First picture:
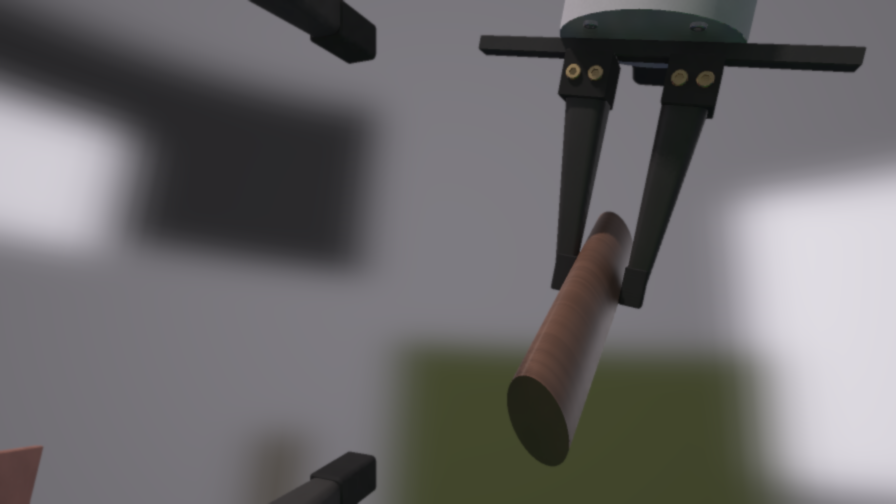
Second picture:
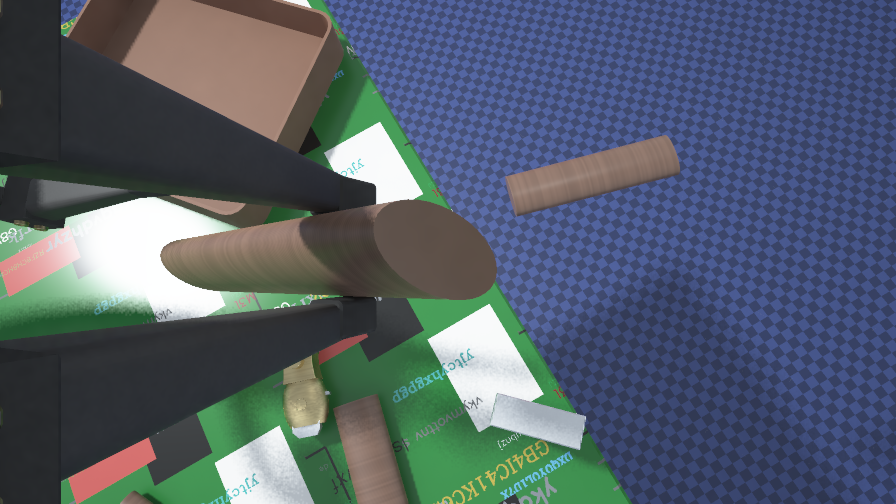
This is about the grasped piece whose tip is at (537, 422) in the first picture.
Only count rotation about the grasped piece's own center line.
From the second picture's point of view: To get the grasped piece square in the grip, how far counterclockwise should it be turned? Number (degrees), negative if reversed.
18

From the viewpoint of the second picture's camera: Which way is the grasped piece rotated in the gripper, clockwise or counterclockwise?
Clockwise

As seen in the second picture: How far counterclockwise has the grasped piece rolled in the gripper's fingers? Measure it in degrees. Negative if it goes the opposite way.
-18
